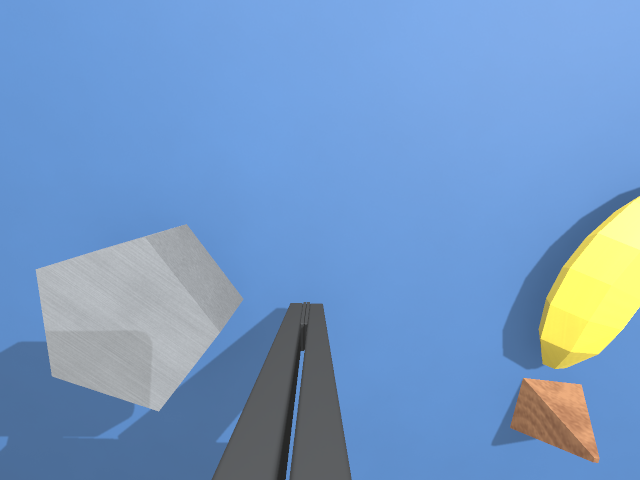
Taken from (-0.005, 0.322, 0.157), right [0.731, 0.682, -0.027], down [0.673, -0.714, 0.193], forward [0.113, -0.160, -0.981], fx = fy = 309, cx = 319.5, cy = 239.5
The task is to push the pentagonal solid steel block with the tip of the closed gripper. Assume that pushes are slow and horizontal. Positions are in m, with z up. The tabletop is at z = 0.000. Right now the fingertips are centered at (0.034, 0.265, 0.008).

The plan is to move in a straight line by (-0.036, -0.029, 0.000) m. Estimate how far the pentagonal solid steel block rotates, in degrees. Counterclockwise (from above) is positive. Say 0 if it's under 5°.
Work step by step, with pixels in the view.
The push goes from (306, 314) to (217, 307).
In the view, it goes mostly left.
The center of mass is at (147, 310). Projected to the push's height, it's at (158, 302).
The push's line passes through the center of mass.
Pushing left, through the center of mass, slides it with almost no turn.
Answer: 0
